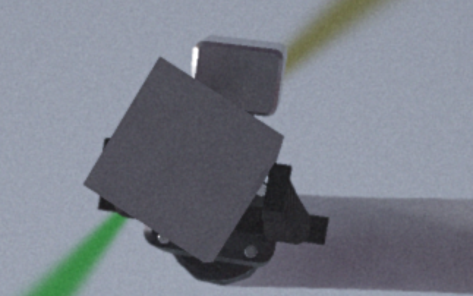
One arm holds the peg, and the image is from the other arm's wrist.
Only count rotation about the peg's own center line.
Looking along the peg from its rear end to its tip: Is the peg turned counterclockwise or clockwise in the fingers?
Counterclockwise
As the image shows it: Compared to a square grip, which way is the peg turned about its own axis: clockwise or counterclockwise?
Clockwise
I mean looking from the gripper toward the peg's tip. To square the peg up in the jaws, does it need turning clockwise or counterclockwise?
Clockwise
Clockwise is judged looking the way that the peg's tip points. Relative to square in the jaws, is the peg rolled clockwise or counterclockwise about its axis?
Counterclockwise
